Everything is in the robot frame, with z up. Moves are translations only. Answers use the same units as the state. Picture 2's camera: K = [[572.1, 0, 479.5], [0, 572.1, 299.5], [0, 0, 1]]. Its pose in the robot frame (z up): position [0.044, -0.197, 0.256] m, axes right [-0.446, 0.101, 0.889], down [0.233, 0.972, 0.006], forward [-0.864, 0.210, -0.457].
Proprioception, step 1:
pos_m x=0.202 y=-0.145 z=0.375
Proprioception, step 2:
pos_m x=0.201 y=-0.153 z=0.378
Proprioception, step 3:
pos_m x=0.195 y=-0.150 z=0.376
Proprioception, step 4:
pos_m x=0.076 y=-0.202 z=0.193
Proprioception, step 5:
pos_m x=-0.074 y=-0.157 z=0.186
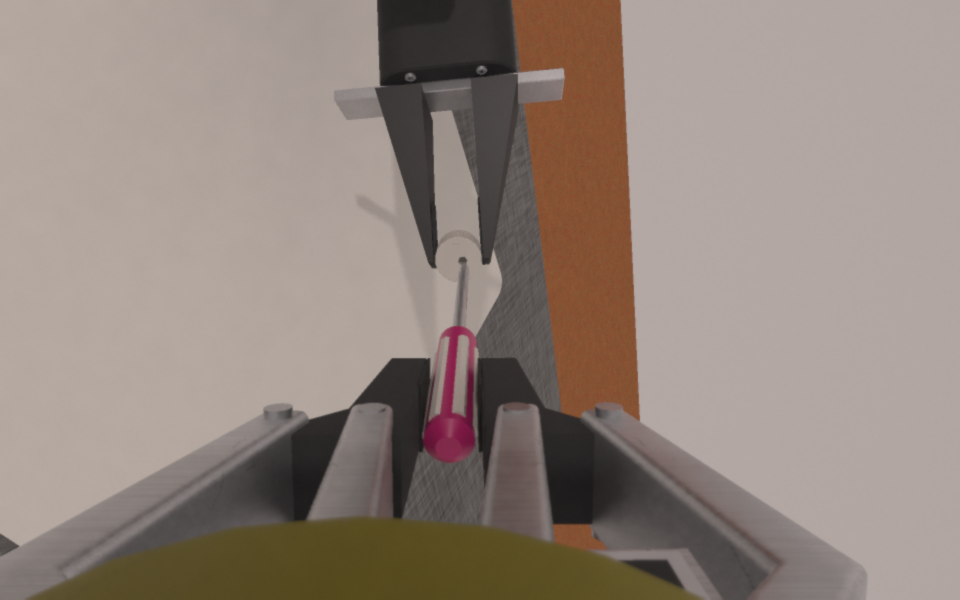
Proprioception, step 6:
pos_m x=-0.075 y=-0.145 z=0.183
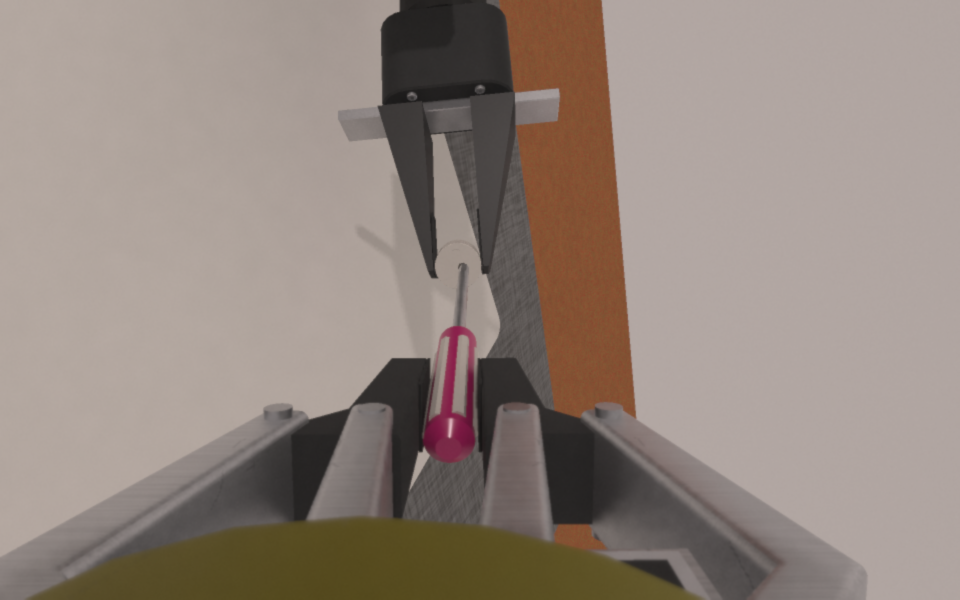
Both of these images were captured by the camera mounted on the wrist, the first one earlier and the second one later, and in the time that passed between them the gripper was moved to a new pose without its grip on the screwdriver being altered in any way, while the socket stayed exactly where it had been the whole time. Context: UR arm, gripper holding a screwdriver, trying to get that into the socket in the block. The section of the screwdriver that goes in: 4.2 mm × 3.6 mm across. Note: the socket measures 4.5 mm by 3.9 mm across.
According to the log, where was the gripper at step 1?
x=0.202 y=-0.145 z=0.375

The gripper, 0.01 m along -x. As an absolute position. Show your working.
Now at x=-0.075 y=-0.145 z=0.183
Move by x=-0.010 y=0.000 z=0.000
x: -0.075 - 0.010 = -0.085
y: -0.145 + 0.000 = -0.145
z: 0.183 + 0.000 = 0.183
=> x=-0.085 y=-0.145 z=0.183
